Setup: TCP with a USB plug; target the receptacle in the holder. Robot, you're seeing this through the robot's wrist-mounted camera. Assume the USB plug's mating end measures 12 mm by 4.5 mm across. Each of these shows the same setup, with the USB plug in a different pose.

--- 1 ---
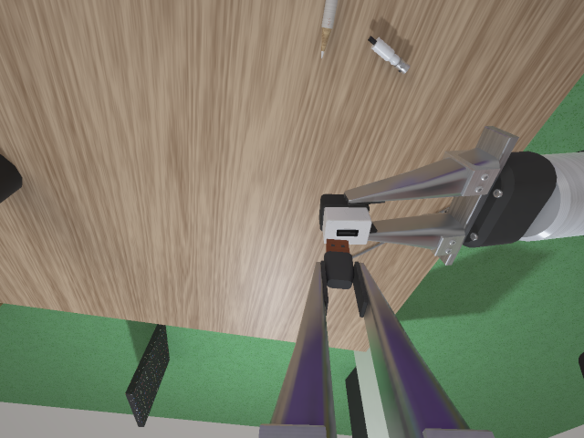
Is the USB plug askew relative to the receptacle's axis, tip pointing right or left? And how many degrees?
Right, 4°

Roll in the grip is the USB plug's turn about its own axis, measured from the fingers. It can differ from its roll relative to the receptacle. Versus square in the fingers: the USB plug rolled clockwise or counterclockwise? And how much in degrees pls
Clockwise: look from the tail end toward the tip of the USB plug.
0°

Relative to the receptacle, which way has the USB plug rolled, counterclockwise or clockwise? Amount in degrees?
0°

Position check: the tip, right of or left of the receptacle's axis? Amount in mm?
Left, 6.7 mm
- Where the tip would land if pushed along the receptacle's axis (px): (335, 231)

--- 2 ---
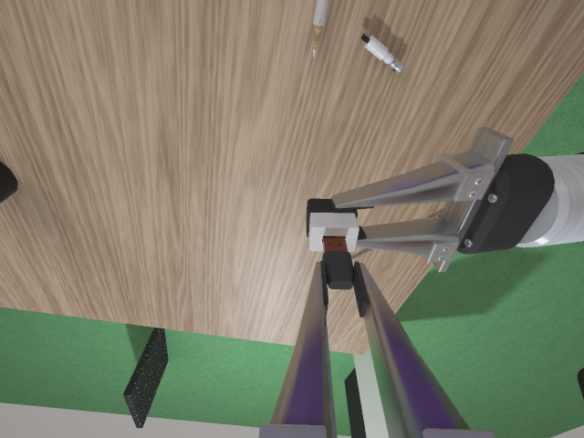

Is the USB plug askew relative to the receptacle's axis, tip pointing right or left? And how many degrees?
0°

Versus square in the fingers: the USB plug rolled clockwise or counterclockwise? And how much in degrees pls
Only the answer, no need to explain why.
0°

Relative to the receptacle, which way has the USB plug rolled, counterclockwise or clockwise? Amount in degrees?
0°

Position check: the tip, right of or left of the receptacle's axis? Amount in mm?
0.0 mm
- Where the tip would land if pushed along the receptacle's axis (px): (333, 240)

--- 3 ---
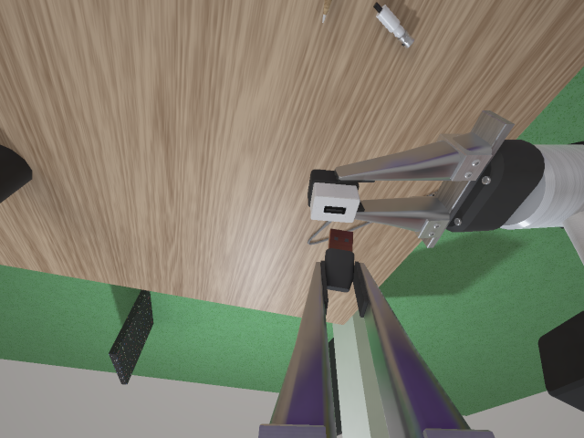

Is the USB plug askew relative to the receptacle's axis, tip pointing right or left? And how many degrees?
Right, 11°

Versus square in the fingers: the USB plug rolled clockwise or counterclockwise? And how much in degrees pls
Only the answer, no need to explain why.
Clockwise, 2°

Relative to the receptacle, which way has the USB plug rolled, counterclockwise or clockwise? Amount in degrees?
Counterclockwise, 1°

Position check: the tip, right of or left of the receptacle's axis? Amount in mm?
Right, 1.7 mm
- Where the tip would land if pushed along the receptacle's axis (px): (337, 210)

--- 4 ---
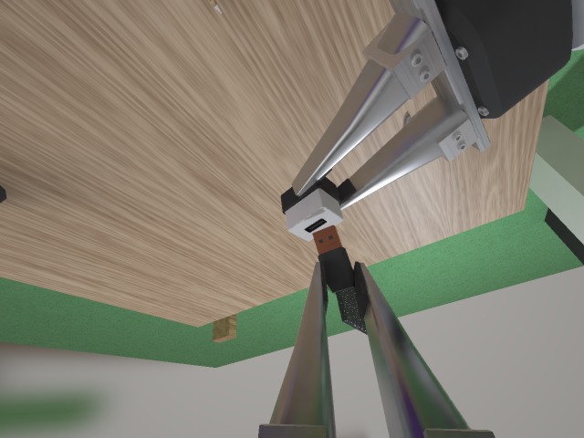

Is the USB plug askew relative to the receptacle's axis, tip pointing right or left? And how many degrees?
Left, 5°

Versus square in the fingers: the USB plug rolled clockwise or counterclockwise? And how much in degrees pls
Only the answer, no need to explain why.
Counterclockwise, 25°

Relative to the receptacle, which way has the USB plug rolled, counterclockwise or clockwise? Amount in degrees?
Clockwise, 14°

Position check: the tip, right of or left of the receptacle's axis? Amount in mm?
Right, 3.7 mm
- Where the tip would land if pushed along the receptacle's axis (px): (321, 221)

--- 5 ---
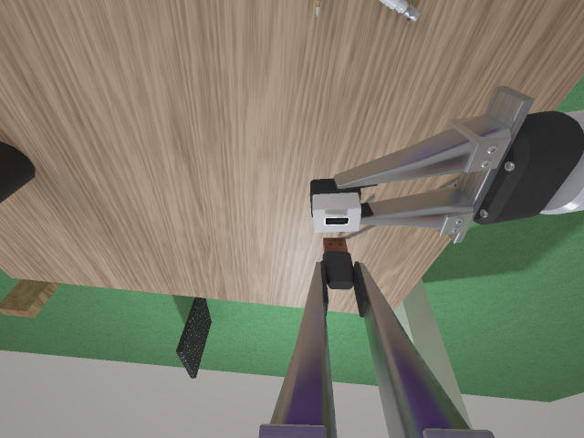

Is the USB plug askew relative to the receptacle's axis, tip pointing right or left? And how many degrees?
Left, 3°

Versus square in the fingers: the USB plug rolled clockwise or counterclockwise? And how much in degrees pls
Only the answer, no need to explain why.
0°

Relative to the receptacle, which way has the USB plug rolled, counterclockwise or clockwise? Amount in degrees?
Clockwise, 6°

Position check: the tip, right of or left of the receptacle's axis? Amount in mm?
Left, 2.4 mm
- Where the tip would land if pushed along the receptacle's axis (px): (333, 229)

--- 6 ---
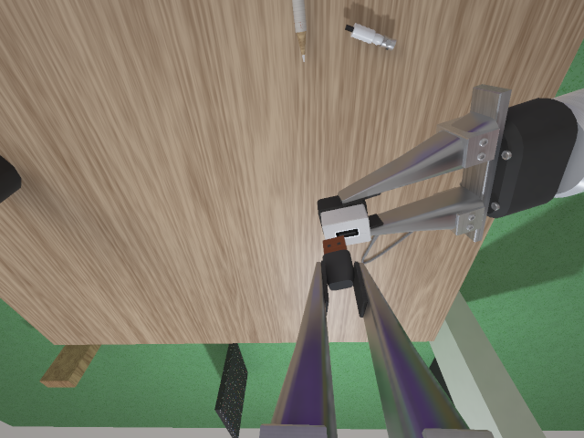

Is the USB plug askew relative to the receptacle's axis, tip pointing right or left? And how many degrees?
0°

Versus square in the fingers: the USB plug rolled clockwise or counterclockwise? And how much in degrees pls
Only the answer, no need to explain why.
Counterclockwise, 20°

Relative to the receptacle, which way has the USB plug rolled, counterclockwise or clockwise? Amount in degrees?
Counterclockwise, 4°

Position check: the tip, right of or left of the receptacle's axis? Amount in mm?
Left, 7.9 mm
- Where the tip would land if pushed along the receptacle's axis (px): (332, 232)

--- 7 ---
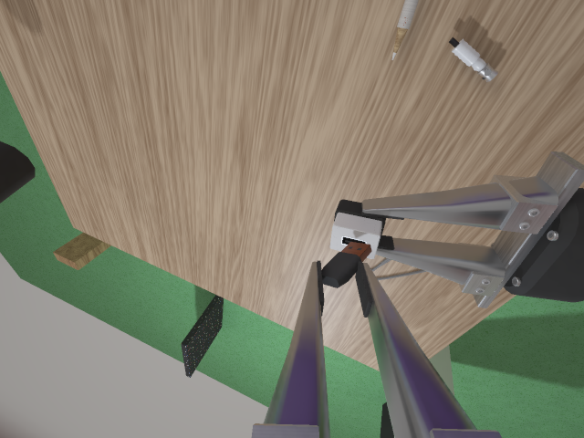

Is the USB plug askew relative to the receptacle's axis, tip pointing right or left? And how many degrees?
Right, 20°

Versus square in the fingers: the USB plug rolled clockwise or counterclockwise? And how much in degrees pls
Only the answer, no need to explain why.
Counterclockwise, 23°

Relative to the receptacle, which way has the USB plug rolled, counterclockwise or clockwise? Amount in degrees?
Counterclockwise, 23°

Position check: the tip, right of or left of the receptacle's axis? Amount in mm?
Right, 4.4 mm
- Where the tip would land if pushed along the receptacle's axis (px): (362, 241)

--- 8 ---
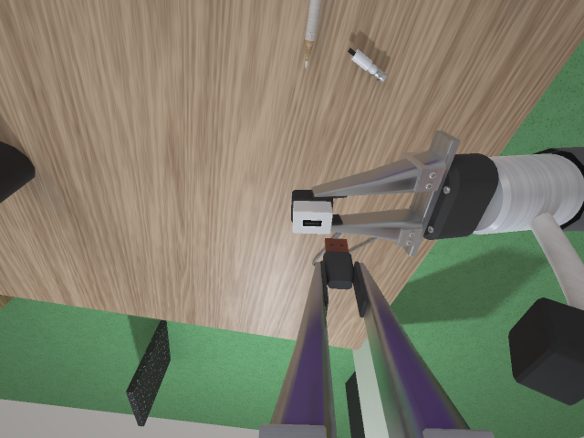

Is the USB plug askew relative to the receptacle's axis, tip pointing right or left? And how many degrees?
Right, 1°

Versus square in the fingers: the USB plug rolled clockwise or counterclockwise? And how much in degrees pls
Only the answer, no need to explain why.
0°

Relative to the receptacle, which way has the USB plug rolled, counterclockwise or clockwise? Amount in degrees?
0°

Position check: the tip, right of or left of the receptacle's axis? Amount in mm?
Right, 12.9 mm
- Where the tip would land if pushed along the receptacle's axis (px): (331, 211)
